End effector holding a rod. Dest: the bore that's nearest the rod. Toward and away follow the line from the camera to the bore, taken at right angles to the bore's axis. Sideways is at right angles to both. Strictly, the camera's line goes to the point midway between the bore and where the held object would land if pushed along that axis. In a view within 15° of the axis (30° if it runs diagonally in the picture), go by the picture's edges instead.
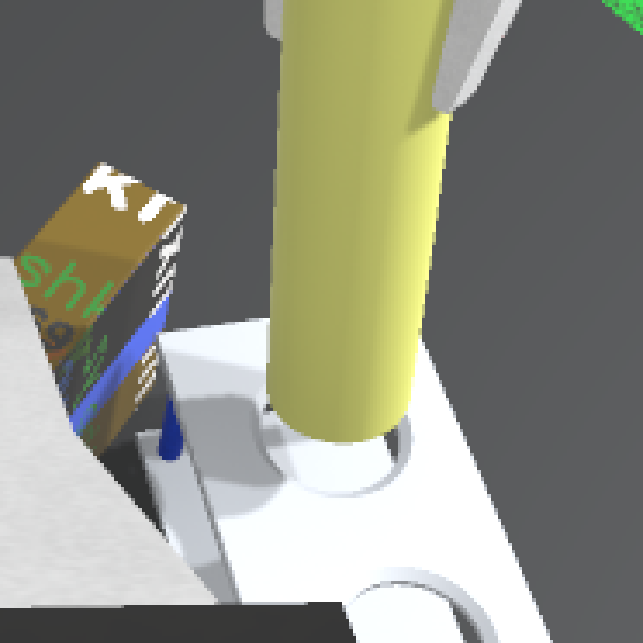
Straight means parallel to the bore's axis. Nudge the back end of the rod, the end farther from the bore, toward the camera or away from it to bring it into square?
Toward the camera
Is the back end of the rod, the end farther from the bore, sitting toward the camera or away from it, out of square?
Away from it
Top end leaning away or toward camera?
away
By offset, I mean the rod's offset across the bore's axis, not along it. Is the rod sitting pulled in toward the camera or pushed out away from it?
Pulled in toward the camera, 2 mm.
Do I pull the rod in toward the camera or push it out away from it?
Push it out away from the camera, 2 mm.
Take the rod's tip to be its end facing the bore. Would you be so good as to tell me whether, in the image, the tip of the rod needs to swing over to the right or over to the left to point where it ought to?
It needs to swing 9° over to the left.
